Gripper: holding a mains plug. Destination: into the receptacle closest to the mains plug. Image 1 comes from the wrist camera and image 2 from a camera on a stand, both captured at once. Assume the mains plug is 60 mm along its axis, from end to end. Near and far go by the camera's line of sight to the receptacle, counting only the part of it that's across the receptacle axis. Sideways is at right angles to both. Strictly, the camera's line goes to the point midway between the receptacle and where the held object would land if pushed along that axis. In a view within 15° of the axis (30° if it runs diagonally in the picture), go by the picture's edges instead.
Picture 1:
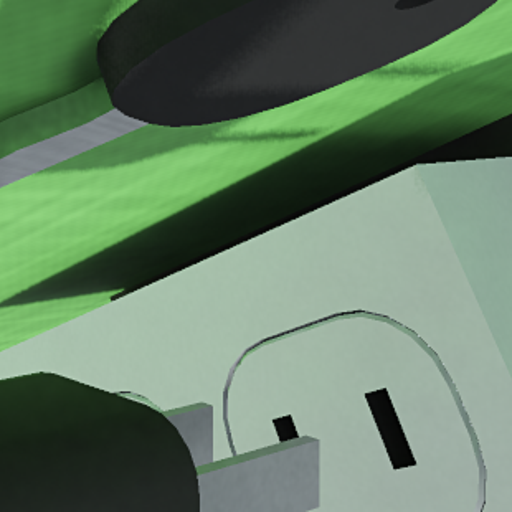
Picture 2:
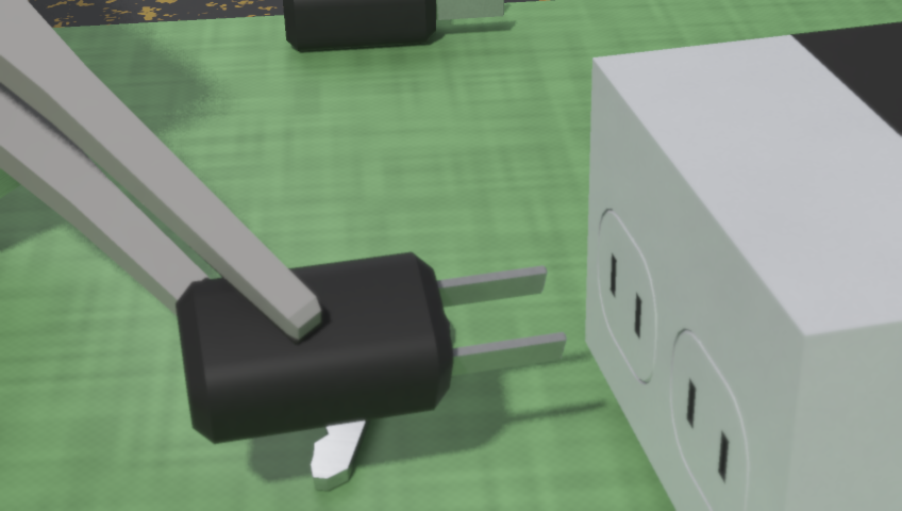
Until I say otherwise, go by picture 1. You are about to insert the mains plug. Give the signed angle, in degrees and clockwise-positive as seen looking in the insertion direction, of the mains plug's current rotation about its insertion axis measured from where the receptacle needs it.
+26°

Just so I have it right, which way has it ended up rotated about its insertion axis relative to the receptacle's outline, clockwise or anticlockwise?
Clockwise

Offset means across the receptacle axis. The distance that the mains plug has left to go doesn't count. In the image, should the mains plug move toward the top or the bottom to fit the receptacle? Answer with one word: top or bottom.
bottom
